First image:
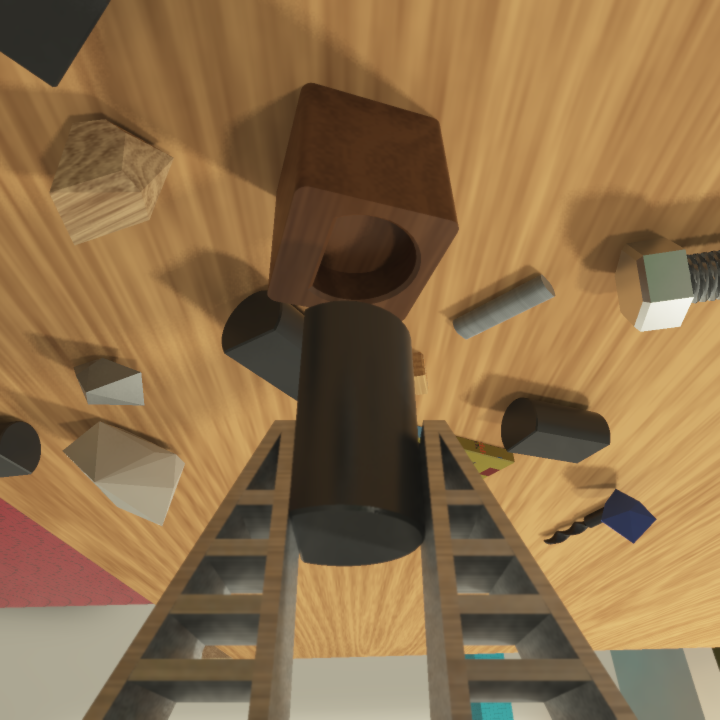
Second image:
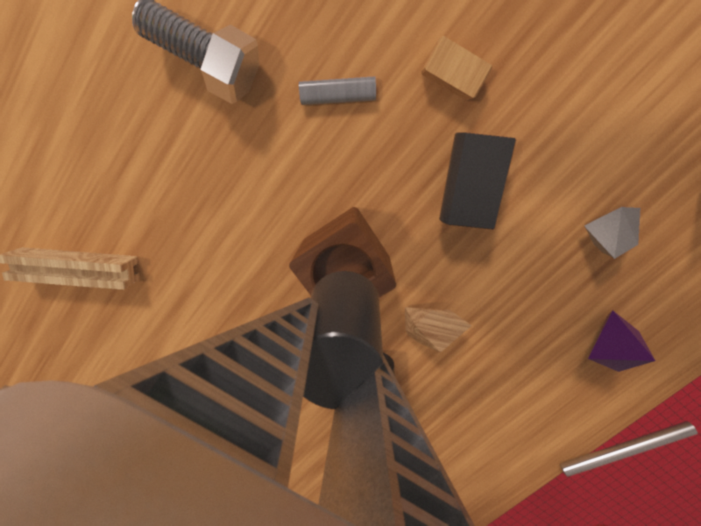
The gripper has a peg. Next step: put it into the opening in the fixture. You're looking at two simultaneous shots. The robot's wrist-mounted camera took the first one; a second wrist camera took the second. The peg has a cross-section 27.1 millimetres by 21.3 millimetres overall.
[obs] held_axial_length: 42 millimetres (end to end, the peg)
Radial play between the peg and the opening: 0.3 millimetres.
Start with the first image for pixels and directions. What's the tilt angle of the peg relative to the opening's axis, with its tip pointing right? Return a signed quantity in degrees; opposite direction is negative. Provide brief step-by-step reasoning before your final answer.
Tip at [346, 343]
30 mm back along its center line: [343, 476]
If it were straight, that would be at [348, 479]
The difference has a component of 4.4 px left
At about 5.66 px/mm, that's 4.4 / 5.66 = 0.8 mm
Its rear end leans asin(0.8 / 30) = 2° that way, so its tip points right
Answer: 2
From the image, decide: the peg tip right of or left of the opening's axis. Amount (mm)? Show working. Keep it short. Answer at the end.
Tip at [346, 343], opening at [357, 264]
Gap along the axis ≈ 23.1 mm
Pushed straight in, it lands at [345, 263]
Its miss has a component of 12.1 px left
Scale that way ≈ 4.3 px/mm
Offset = 12.1 / 4.3 = 2.8 mm
Answer: 2.8 mm left
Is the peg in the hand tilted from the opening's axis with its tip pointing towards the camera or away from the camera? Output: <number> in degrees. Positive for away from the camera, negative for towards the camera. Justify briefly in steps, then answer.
If it were straight, the peg would be seen about 54° from end-on
It's seen about 51° from end-on
Its rear end leans 54 - 51 = 3° towards the camera, so its tip points away from the camera
Answer: 3
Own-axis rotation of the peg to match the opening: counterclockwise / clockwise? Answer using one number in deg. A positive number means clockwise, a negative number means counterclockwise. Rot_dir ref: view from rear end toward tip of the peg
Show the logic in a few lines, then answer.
Across its tip, its midline runs from [298, 343] to [394, 343]
Matched to the opening, that would run from [299, 334] to [391, 352]
So it's rolled about 18° counterclockwise
Answer: 18
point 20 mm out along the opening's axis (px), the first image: [359, 332]
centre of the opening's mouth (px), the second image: [343, 275]
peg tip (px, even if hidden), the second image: [345, 301]
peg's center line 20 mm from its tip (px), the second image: [342, 331]
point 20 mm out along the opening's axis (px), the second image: [340, 293]
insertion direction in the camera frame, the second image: [0.02, -0.33, 0.94]
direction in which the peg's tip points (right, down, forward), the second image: [0.04, -0.38, 0.92]
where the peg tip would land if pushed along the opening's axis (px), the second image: [347, 279]
